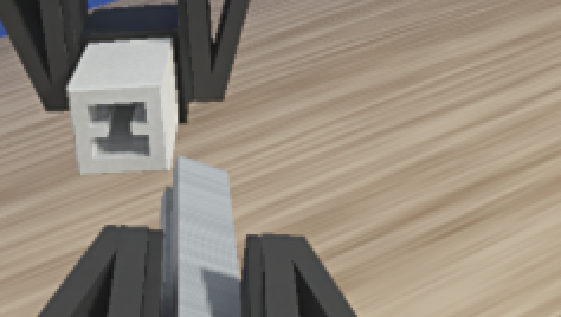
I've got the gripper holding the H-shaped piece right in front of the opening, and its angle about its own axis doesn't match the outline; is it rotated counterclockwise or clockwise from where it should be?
It's rotated 25° clockwise from where it should be.

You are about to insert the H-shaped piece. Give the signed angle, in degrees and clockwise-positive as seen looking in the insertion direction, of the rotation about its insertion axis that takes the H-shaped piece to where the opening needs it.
-25°

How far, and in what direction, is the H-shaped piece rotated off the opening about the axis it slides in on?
25 degrees clockwise

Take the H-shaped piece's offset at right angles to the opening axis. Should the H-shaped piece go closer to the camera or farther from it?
Closer

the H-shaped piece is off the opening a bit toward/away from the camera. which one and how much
away, 5.1 mm

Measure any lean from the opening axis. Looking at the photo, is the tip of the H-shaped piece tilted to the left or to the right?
To the left.

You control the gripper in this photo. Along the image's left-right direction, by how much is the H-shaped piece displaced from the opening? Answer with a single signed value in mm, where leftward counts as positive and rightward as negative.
-11.9 mm

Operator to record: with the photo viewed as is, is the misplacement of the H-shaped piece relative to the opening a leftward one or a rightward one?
Rightward

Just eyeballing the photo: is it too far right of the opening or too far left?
It's too far right.
